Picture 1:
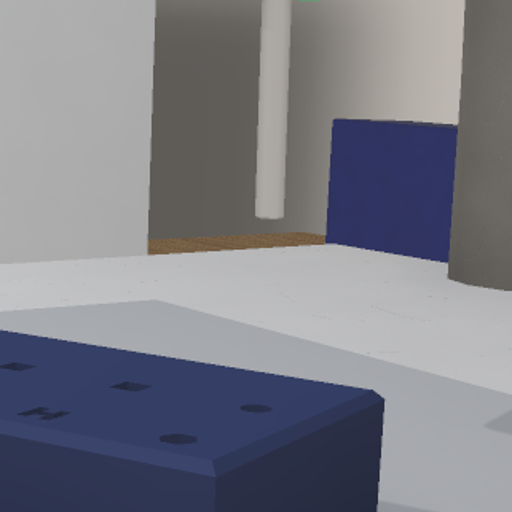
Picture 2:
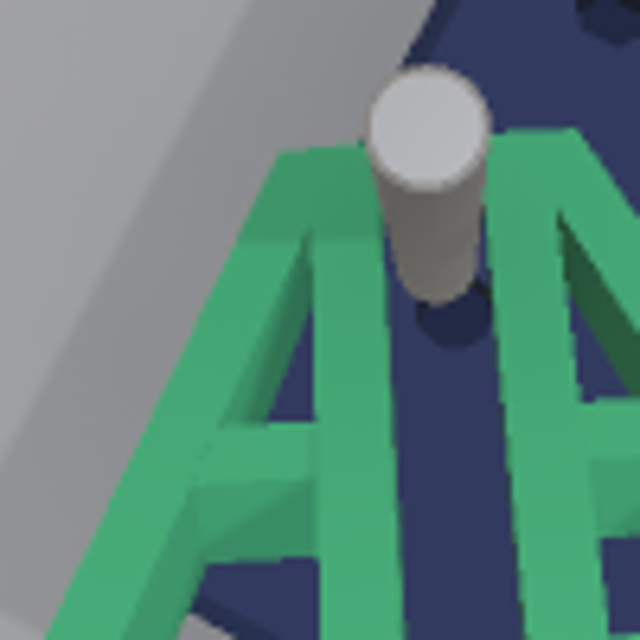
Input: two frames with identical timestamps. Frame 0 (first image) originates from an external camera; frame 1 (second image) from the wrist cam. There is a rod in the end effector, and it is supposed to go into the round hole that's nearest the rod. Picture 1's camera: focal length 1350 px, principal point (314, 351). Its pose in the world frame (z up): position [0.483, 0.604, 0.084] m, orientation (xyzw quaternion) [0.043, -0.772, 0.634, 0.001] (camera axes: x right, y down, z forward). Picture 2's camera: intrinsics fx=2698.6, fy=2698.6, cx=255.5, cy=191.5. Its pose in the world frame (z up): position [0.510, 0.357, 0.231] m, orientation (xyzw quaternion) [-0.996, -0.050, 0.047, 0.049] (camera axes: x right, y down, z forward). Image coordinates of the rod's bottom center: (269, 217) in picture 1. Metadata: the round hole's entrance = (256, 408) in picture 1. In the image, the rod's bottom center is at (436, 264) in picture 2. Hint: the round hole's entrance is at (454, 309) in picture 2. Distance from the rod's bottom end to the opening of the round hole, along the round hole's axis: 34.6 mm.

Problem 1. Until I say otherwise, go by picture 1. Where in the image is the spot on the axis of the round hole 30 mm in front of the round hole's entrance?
(264, 243)

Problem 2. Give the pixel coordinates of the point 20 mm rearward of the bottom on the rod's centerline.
(273, 101)

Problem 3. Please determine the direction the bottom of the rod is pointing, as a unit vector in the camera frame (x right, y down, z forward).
[-0.04, 0.98, 0.20]

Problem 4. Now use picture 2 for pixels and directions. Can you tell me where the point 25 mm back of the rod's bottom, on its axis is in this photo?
(433, 226)

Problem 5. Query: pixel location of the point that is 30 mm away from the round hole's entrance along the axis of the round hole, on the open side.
(447, 282)

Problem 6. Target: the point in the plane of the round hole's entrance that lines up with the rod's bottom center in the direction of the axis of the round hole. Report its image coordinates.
(446, 298)

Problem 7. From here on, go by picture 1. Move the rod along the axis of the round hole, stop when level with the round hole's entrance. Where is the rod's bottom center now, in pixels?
(259, 409)

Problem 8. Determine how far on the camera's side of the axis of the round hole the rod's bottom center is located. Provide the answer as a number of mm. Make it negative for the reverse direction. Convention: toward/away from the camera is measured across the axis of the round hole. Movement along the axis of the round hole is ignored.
1

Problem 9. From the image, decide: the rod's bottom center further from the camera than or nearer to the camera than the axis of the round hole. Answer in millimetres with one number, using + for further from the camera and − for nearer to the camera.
-1

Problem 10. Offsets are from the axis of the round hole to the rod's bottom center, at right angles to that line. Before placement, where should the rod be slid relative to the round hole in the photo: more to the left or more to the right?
It should be slid more to the left.

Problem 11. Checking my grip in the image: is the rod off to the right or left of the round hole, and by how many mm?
Right, 1 mm

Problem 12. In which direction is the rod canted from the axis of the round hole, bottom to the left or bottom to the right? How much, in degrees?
1° right

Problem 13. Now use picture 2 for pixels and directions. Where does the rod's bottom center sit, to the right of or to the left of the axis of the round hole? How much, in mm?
1 mm left
